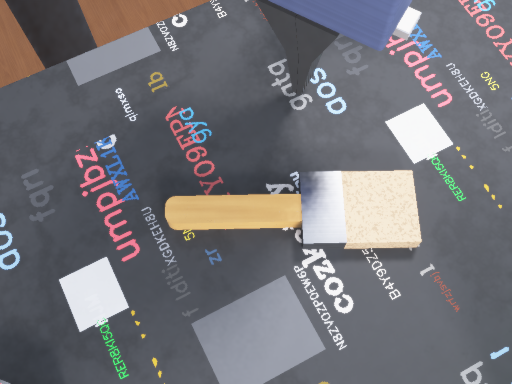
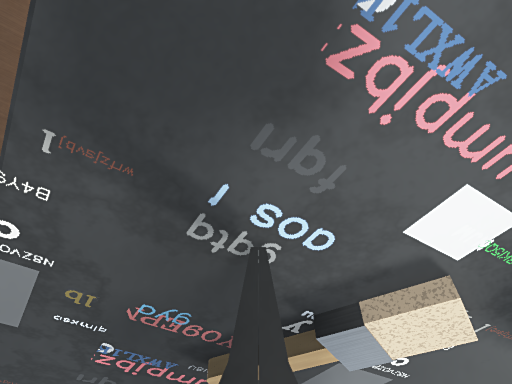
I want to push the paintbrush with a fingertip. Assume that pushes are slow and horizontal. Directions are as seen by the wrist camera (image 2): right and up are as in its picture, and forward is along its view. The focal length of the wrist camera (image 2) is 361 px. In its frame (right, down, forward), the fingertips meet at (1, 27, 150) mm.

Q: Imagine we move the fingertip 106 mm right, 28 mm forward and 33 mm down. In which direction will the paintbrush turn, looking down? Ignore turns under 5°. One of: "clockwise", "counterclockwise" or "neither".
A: clockwise

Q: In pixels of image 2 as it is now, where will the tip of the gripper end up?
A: (473, 313)

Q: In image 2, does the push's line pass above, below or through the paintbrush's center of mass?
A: Above it

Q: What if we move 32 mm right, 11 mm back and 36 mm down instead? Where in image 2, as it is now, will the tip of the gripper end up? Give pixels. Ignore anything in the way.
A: (342, 357)

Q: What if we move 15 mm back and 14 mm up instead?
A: (258, 228)
